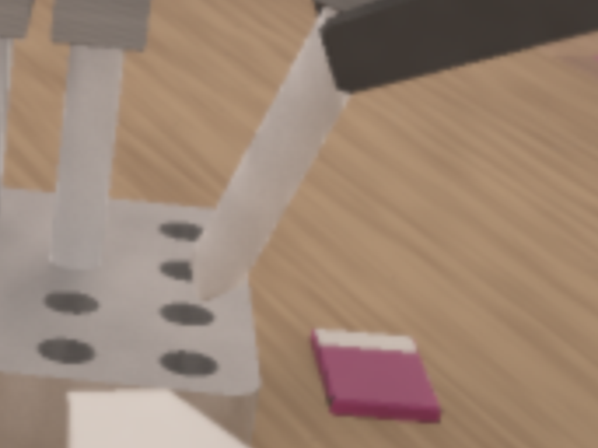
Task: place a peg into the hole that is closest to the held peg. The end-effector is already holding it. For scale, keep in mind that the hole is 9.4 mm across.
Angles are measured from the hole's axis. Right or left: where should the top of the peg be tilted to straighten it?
left
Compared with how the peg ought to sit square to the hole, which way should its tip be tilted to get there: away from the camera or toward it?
Toward it
